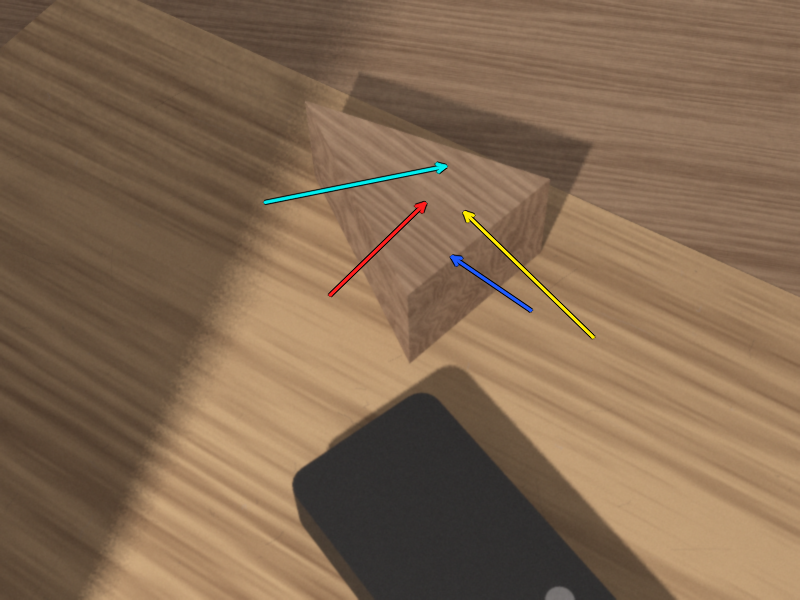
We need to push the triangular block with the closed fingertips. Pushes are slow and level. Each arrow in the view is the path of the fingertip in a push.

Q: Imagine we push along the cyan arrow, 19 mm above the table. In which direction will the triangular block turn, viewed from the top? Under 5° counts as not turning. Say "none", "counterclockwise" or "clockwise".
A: clockwise

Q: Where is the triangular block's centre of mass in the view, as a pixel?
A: (419, 225)
